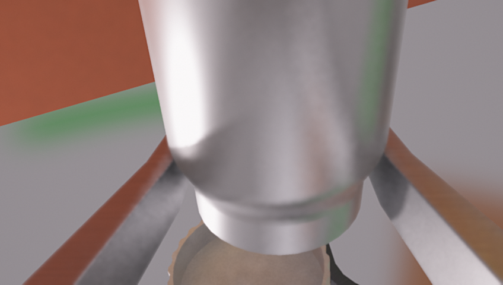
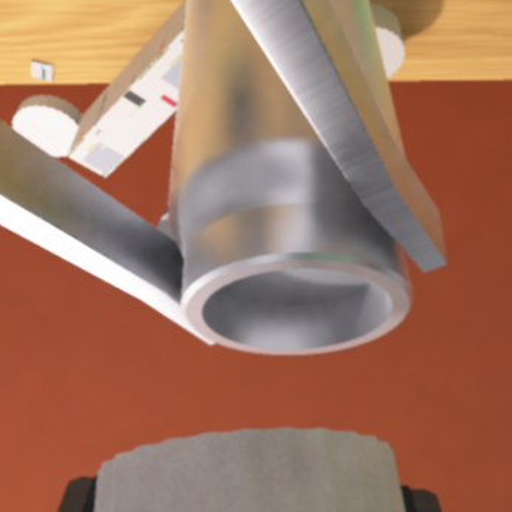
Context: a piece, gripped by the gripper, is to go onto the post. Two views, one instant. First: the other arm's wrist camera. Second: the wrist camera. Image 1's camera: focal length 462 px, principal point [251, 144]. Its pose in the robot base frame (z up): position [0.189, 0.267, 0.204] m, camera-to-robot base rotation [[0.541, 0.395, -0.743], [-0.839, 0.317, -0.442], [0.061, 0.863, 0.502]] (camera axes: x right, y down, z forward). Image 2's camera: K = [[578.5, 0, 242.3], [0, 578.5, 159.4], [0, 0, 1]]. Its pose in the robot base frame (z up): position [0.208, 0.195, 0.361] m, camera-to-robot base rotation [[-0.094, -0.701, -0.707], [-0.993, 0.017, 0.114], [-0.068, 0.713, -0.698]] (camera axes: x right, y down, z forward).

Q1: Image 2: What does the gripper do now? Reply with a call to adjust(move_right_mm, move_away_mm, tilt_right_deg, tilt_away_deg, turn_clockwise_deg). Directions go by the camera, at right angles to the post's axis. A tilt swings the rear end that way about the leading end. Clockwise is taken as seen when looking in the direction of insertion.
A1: adjust(11.8, -3.9, -3, 0, 0)
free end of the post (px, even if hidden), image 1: [278, 192]
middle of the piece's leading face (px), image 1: [247, 263]
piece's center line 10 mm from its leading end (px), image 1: [250, 280]
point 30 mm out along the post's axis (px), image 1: [280, 253]
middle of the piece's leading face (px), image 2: [246, 467]
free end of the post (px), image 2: [296, 314]
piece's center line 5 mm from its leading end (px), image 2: [248, 495]
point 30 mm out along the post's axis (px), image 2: [305, 459]
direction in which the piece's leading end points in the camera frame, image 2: [-0.06, -0.78, 0.63]
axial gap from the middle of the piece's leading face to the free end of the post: 30 mm
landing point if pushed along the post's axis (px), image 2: [245, 322]
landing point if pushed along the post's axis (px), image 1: [241, 202]

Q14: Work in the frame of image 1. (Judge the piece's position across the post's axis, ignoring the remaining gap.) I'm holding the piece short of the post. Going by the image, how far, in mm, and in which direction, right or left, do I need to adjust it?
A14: 12 mm, right

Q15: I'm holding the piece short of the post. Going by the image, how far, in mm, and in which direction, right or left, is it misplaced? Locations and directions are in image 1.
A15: 12 mm, left

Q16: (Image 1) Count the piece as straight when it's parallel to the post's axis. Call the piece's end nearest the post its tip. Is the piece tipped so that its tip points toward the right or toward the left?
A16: Its tip points toward the left.
